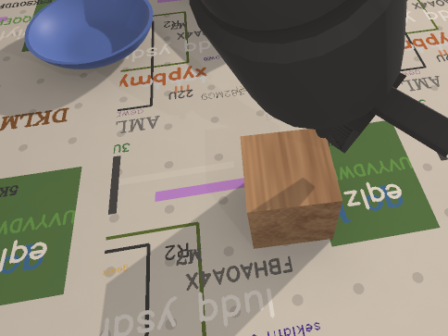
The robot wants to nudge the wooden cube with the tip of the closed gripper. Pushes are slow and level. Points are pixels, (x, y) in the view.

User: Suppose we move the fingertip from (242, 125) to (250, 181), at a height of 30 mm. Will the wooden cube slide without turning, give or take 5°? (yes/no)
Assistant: no
